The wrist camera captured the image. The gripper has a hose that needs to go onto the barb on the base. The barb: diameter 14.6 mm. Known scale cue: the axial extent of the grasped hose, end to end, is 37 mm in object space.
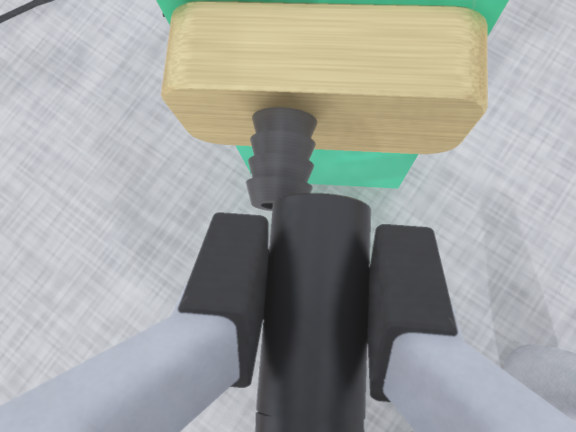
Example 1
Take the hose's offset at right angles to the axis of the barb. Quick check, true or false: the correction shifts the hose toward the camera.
False

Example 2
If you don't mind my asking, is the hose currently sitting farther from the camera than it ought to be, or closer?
closer

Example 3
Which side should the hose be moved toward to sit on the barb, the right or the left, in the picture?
left

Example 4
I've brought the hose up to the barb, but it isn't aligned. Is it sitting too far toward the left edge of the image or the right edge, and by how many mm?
The right edge, 9.0 mm

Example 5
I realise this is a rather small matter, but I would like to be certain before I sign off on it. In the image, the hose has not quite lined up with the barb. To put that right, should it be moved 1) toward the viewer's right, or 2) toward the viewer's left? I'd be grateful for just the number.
2

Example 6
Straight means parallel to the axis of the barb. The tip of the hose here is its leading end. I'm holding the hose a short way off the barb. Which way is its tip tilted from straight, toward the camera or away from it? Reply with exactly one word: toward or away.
away
